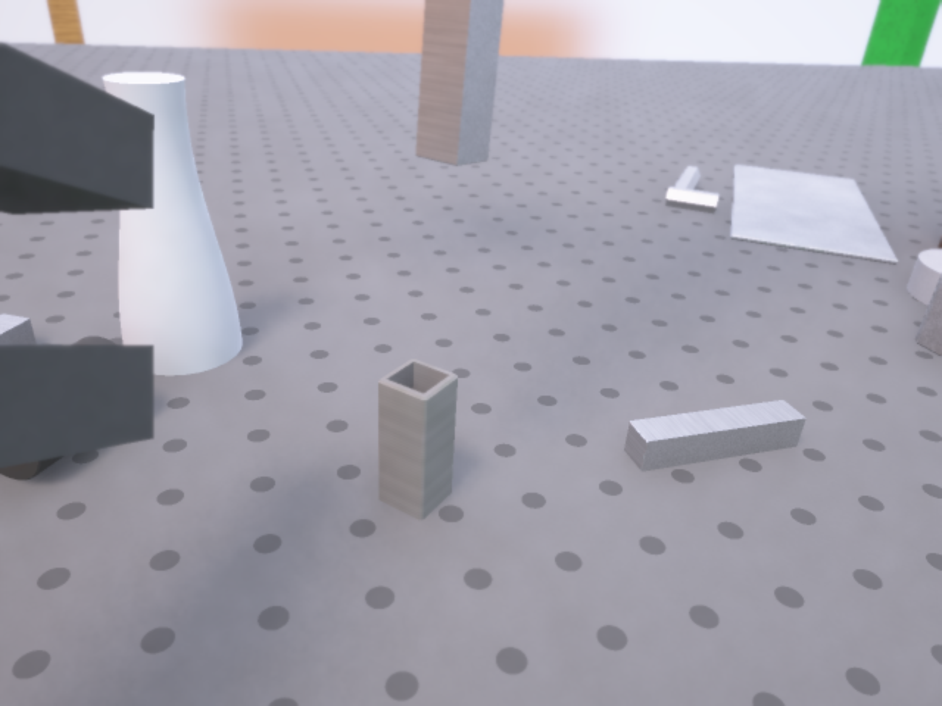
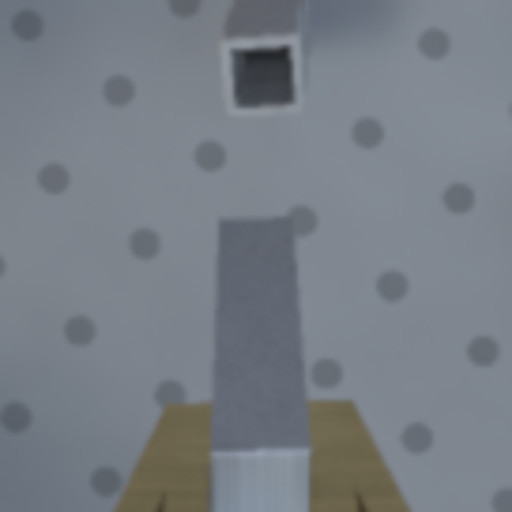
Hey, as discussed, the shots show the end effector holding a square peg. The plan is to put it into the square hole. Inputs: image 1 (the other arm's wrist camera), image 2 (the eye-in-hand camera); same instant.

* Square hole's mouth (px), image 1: (418, 377)
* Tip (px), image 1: (451, 158)
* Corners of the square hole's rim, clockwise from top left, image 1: (386, 379), (413, 361), (449, 375), (423, 393)
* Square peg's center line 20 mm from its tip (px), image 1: (463, 15)
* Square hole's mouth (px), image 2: (263, 77)
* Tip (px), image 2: (256, 253)
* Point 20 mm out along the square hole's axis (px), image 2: (254, 137)
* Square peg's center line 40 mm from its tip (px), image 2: (260, 492)
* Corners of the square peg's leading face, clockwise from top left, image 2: (218, 218), (293, 216), (293, 288), (219, 290)
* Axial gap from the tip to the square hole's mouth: 40.1 mm
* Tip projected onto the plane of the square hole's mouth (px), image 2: (273, 109)
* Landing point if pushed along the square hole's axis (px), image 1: (442, 382)
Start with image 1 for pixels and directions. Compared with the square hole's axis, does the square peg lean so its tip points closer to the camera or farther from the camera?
Closer
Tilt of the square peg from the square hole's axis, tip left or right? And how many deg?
Left, 2.2 deg
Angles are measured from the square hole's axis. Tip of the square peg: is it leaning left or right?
Left.
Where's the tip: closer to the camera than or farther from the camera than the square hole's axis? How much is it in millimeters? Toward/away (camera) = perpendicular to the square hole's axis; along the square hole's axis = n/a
Closer, 1.7 mm
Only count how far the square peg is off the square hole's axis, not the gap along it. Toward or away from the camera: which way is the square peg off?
Toward the camera
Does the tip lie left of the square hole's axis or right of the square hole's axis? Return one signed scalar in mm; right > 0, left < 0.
4.3
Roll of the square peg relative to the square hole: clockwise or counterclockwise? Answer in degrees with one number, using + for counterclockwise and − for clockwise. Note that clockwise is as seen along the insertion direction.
-4.3
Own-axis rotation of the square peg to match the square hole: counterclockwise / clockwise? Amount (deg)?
Counterclockwise, 4.3 deg
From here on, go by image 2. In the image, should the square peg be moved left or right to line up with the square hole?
Left
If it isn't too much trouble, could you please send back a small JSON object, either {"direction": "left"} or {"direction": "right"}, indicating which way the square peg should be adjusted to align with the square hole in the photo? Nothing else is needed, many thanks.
{"direction": "left"}
